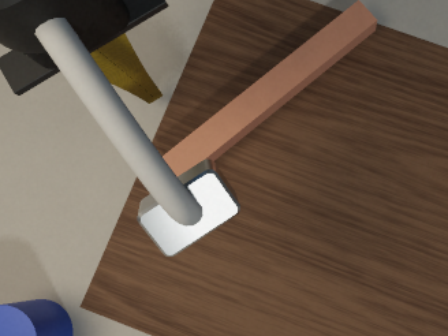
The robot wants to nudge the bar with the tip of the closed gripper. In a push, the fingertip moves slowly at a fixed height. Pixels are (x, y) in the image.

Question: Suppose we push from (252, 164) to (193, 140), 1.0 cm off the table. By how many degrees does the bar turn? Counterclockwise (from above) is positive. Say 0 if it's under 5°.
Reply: -11
